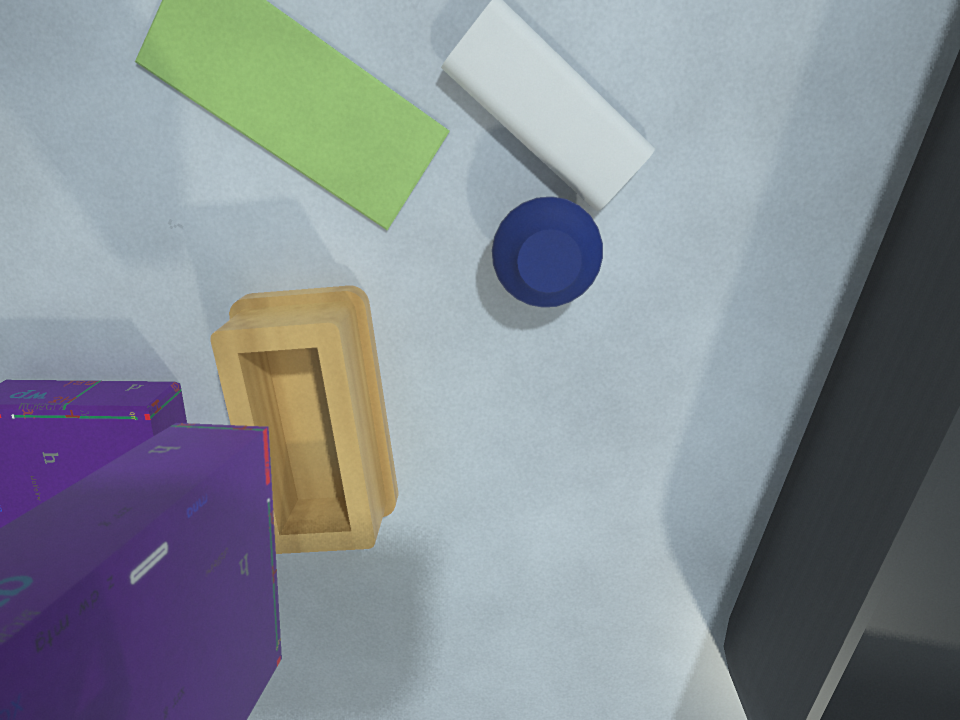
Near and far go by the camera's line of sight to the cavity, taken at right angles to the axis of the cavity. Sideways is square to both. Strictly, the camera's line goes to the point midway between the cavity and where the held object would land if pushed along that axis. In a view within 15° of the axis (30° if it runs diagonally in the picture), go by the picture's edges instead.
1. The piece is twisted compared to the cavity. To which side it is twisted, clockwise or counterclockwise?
Clockwise
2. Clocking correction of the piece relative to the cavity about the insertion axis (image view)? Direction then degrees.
CCW 5 deg
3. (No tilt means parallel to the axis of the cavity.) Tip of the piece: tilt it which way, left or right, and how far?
7° to the left
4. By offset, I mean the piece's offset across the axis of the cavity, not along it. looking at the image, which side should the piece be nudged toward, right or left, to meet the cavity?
right
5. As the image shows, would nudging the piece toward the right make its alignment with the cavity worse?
No
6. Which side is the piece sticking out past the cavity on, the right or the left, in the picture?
left
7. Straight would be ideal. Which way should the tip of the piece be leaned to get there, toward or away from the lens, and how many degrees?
Toward the lens, 5°
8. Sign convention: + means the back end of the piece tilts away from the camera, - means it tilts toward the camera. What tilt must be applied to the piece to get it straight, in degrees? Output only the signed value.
+5
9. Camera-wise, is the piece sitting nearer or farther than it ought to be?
farther
